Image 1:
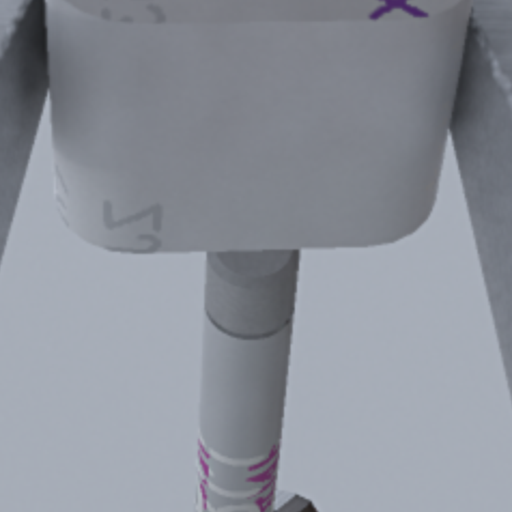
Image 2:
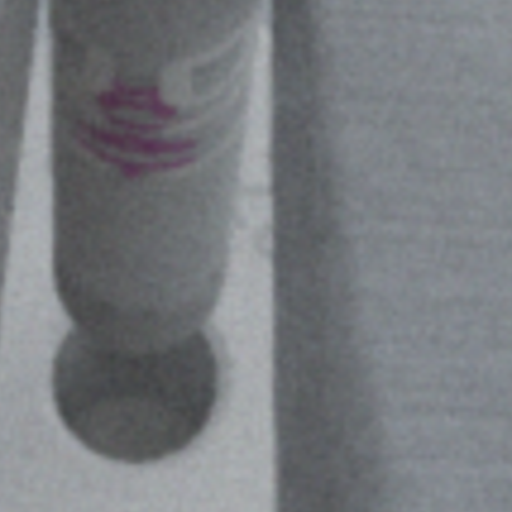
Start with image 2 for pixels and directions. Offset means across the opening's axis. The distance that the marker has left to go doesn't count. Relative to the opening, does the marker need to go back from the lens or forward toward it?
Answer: Forward toward the lens, 0.9 mm.
